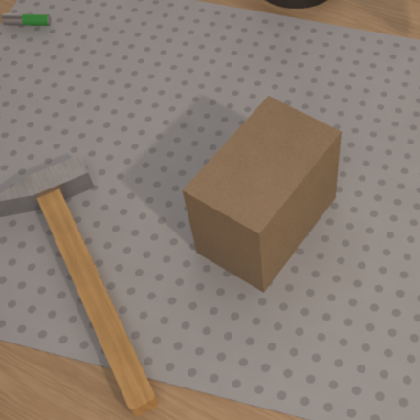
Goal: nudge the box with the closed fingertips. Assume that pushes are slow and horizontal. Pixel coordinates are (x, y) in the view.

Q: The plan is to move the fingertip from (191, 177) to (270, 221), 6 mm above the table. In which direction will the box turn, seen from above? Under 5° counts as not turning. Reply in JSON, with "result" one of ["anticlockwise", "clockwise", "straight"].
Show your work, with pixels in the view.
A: In the view, it goes mostly right.
The center of mass is at (266, 194). Projected to the push's height, it's at (267, 220).
The push's line passes through the center of mass.
Pushing right, through the center of mass, slides it with almost no turn.
Answer: {"result": "straight"}
